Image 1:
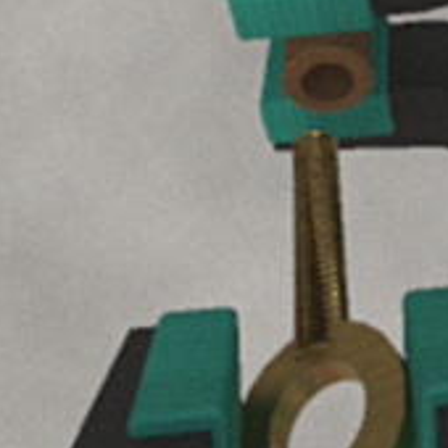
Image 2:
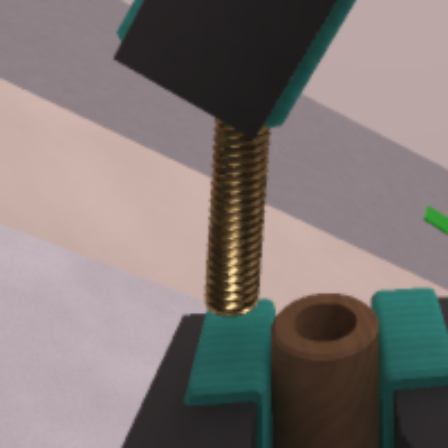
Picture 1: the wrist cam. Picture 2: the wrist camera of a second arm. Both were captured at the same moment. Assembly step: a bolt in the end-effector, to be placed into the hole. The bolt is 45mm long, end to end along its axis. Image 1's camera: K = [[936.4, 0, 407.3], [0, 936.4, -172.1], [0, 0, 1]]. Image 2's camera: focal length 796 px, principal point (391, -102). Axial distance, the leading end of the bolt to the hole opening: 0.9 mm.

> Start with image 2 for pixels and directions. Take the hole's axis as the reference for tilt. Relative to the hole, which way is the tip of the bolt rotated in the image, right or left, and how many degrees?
Left, 4 degrees
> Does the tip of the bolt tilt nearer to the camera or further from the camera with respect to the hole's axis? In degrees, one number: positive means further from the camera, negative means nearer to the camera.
3
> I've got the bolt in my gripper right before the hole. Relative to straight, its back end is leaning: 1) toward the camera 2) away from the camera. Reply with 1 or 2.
1
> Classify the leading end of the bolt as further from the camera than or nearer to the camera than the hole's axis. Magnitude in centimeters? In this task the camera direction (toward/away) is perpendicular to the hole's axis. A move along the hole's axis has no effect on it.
0.37 cm further
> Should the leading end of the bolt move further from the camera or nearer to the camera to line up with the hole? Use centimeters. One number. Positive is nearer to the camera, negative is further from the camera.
0.37
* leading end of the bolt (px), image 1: (315, 146)
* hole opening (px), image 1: (327, 82)
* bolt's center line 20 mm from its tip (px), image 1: (320, 280)
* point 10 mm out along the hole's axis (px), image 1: (327, 146)
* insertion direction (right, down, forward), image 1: [-0.07, -0.51, 0.86]
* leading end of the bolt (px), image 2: (231, 300)
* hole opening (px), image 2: (325, 321)
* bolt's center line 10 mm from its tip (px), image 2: (237, 214)
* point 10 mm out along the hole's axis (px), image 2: (325, 230)
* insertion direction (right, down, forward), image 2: [-0.01, 1.00, 0.08]
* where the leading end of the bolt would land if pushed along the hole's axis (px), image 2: (231, 308)
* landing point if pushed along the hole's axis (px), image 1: (315, 140)
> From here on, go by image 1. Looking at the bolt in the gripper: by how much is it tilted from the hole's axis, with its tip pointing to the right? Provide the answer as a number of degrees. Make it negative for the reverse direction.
-2
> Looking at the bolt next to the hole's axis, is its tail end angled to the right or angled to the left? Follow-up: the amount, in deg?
2 degrees right
